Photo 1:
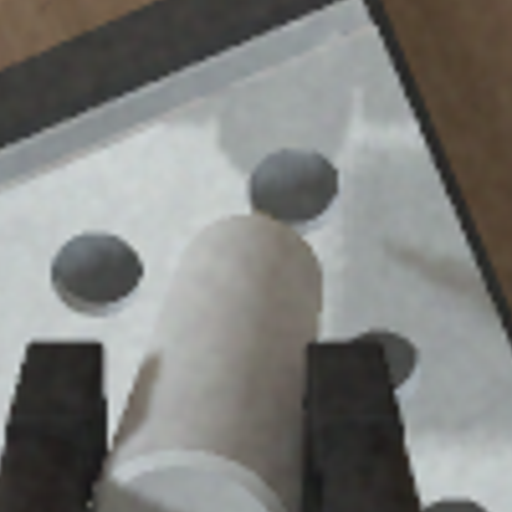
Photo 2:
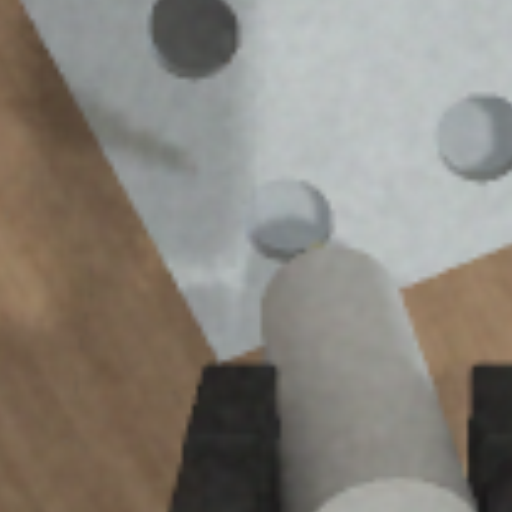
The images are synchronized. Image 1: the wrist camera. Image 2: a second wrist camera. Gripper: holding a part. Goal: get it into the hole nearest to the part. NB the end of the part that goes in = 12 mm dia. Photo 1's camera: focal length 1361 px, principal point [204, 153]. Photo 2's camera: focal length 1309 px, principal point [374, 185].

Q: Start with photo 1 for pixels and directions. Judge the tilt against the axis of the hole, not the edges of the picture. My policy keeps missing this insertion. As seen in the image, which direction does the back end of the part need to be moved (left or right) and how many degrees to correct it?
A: Right, 7 degrees
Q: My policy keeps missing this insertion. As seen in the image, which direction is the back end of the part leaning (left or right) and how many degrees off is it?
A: Left, 7 degrees
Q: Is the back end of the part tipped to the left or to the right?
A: left
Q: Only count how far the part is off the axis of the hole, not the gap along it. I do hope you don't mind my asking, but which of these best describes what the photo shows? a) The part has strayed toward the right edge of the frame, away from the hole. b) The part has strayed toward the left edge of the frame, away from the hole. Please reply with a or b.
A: b
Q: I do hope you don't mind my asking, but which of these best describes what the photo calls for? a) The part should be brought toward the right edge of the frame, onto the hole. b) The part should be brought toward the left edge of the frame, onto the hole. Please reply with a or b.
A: a
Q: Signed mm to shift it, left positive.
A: -4.8 mm
